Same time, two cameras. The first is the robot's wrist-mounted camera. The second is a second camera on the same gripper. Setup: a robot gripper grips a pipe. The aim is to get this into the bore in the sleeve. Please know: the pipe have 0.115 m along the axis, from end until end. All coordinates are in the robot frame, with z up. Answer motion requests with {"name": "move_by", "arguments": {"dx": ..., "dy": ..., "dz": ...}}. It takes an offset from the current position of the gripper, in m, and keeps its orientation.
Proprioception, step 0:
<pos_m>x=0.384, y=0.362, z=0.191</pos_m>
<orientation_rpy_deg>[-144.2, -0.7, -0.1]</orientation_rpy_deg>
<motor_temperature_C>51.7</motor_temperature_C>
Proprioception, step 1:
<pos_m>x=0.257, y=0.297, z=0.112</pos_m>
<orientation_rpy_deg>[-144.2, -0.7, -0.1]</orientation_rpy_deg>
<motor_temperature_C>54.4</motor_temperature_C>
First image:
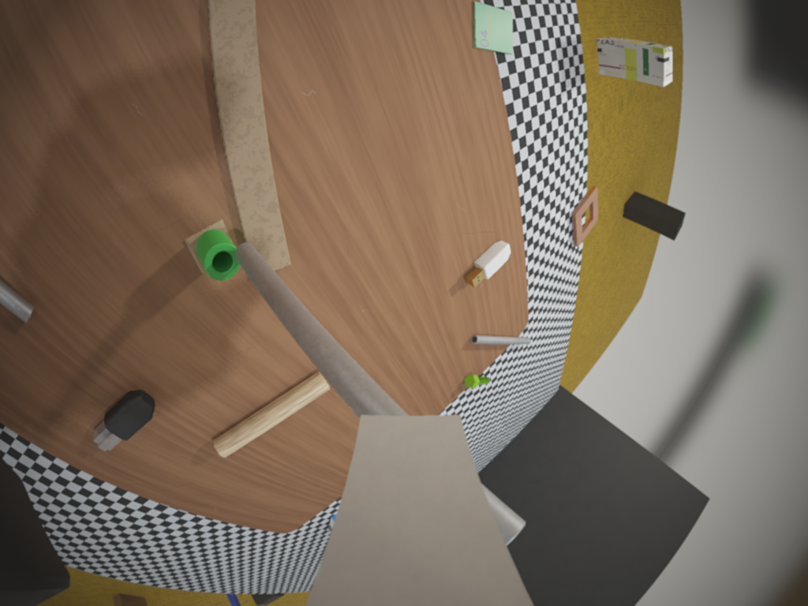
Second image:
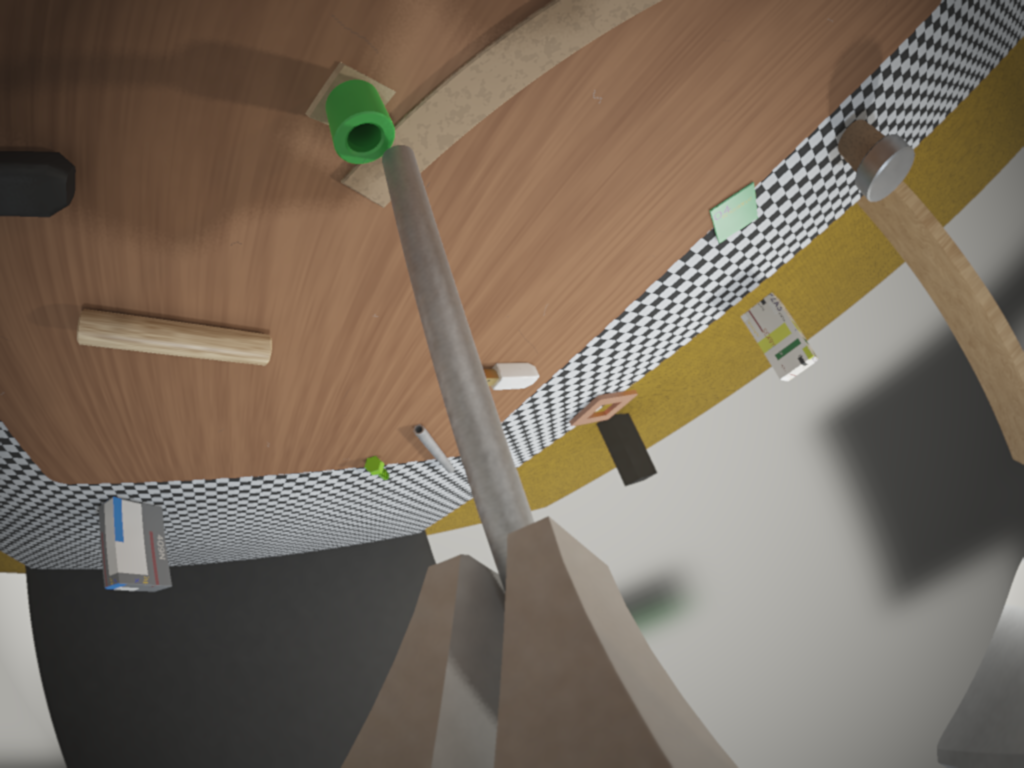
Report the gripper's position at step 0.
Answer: x=0.384, y=0.362, z=0.191

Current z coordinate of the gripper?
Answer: 0.112 m

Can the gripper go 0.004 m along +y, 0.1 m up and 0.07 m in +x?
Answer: {"name": "move_by", "arguments": {"dx": 0.070, "dy": 0.004, "dz": 0.100}}
